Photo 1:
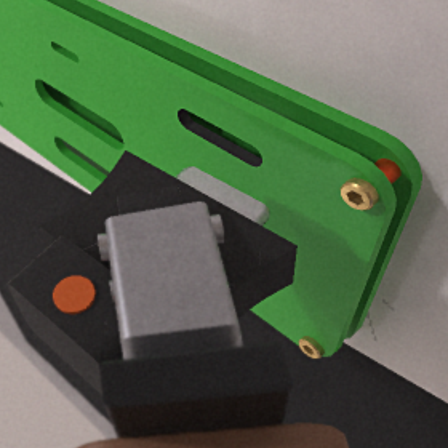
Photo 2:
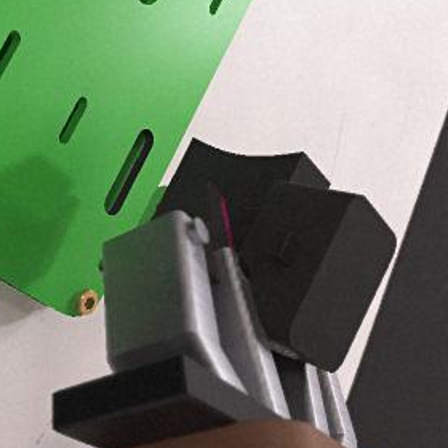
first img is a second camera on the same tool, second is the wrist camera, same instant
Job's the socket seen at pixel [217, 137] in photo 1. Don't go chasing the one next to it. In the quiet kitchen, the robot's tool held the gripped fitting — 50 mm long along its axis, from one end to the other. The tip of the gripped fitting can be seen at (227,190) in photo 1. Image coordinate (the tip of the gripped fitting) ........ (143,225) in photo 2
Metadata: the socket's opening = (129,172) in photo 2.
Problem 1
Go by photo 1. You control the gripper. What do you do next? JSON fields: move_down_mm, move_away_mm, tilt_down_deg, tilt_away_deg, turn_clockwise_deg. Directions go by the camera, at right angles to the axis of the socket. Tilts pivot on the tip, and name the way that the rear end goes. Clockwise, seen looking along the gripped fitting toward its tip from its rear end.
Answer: {"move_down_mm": -10.6, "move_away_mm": 7.2, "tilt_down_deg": -3, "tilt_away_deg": -1, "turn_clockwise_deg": 2}
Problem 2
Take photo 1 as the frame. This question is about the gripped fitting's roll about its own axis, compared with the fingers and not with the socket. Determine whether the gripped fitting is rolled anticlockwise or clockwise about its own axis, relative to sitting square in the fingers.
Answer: anticlockwise
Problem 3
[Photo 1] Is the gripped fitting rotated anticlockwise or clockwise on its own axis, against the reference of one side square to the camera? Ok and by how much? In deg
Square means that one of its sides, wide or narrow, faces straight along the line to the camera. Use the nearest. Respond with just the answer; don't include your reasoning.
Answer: 28° anticlockwise
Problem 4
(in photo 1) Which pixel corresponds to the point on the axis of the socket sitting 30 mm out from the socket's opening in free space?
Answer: (123,212)
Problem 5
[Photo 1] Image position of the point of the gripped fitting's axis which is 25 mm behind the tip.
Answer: (147,264)
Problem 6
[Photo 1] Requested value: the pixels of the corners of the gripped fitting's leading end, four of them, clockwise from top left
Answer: (188,163), (269,206), (269,218), (189,175)
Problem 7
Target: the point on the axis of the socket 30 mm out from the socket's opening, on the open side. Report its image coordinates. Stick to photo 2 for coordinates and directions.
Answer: (229,189)
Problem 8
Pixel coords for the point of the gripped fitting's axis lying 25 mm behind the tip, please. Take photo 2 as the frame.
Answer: (228,251)
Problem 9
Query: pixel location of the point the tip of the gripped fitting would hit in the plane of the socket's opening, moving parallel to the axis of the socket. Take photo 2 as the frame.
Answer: (109,217)
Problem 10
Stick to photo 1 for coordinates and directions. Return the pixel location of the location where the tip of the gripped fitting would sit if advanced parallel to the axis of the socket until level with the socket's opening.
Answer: (264,159)
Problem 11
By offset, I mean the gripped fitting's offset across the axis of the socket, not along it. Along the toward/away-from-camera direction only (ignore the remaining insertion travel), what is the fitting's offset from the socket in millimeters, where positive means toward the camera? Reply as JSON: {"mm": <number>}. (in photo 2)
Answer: {"mm": 4}
